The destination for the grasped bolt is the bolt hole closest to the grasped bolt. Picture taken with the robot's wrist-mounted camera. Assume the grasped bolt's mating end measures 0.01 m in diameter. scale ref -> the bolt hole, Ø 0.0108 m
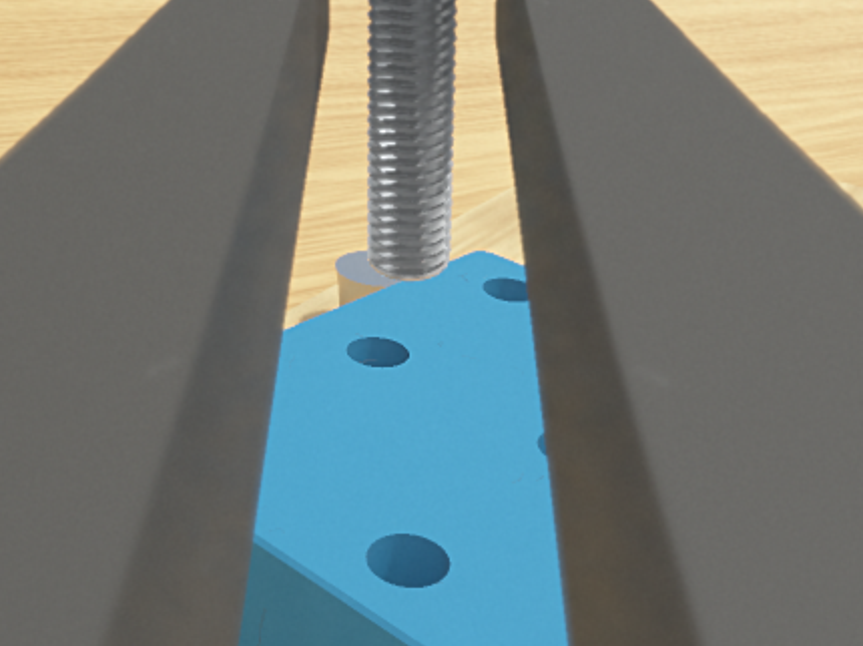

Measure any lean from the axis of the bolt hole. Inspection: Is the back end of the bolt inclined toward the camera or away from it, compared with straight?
The back end is inclined 11° toward the camera.
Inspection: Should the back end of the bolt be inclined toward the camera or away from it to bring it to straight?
The back end should be inclined 11° away from the camera.
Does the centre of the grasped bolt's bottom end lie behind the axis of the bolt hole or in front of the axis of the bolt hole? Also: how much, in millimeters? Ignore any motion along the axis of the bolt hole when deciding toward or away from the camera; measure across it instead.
3.1 mm in front
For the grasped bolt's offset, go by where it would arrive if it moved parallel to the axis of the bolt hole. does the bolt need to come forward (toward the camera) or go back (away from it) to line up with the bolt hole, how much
back, 3.1 mm
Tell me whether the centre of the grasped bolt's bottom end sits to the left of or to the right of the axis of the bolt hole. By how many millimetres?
3.6 mm left
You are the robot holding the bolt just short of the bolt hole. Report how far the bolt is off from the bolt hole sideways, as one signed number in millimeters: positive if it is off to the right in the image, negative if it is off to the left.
-3.6 mm
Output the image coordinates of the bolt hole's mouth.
(408, 559)
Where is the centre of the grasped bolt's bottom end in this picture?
(408, 259)
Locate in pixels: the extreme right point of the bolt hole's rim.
(450, 565)
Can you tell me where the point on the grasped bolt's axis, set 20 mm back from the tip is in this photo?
(411, 108)
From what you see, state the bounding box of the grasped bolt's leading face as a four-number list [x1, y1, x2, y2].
[368, 237, 449, 282]
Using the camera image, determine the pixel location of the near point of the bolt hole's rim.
(405, 587)
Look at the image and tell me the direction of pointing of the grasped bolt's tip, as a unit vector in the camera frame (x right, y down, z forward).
[-0.01, 0.92, 0.38]
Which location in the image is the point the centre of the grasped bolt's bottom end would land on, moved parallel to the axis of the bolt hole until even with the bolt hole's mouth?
(378, 572)
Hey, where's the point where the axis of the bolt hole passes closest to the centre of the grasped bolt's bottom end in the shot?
(439, 252)
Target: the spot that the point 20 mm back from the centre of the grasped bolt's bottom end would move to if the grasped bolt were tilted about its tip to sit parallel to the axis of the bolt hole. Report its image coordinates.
(424, 96)
